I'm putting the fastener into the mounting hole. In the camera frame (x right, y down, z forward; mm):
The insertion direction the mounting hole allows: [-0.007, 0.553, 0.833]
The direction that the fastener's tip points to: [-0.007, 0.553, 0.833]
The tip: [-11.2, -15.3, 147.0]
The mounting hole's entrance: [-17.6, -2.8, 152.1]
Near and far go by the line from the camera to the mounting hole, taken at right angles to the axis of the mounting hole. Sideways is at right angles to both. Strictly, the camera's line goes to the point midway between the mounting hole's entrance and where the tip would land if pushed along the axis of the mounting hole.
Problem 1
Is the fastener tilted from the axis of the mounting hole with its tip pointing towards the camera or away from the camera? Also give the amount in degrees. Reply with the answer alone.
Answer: 0.0°
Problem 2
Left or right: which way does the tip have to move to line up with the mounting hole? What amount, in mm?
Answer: 7.3 mm left
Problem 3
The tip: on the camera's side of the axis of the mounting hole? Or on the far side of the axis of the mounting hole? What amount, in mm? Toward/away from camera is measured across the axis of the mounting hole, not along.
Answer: 6.6 mm to the far side
